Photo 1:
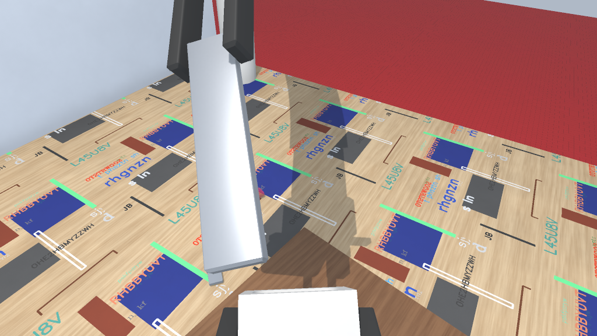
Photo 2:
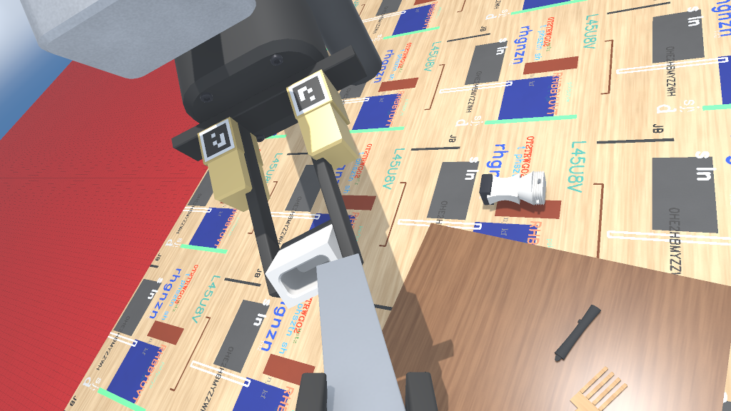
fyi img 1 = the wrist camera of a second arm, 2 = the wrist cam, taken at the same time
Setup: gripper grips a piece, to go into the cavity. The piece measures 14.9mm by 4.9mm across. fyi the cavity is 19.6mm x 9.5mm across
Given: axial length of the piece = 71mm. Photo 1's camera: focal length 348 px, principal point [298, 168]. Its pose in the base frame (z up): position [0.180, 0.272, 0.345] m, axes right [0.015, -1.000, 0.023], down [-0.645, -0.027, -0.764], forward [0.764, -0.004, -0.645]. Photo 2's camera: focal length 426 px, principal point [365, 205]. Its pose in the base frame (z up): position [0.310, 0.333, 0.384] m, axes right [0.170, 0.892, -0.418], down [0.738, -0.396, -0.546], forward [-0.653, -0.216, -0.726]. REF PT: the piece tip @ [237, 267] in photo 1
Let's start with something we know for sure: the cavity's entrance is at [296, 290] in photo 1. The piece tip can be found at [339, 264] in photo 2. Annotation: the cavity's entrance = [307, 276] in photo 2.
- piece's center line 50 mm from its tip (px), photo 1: [217, 95]
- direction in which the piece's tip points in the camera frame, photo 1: [0.18, 0.91, -0.38]
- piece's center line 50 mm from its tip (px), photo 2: [357, 361]
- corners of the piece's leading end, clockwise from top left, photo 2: [317, 265], [357, 253], [360, 263], [320, 275]
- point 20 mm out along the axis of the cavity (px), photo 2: [296, 305]
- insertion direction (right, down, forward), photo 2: [0.03, -0.29, 0.96]
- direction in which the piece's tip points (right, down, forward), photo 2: [-0.14, -0.32, 0.94]
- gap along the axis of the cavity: 5.8 mm
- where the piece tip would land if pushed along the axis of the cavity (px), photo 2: [340, 257]
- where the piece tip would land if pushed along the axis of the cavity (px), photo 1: [236, 293]
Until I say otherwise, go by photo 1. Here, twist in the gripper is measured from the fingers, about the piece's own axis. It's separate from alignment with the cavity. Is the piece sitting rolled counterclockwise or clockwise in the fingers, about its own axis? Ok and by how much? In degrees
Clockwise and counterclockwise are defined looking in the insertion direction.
counterclockwise, 14 degrees
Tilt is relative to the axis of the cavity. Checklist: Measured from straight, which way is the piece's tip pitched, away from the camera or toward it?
The tip is pitched 7° toward the camera.
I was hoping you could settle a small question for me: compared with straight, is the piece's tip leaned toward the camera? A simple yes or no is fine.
Yes
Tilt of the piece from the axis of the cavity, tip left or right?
right
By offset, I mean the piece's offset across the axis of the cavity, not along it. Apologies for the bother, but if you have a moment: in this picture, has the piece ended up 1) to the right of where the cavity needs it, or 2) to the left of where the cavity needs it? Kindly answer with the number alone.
2
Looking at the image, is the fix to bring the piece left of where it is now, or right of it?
The fix is to bring it right.
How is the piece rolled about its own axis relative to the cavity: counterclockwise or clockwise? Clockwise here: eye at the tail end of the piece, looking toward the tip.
clockwise
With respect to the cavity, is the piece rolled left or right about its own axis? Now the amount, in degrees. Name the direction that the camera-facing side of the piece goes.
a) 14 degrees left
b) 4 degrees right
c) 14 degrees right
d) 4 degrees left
a
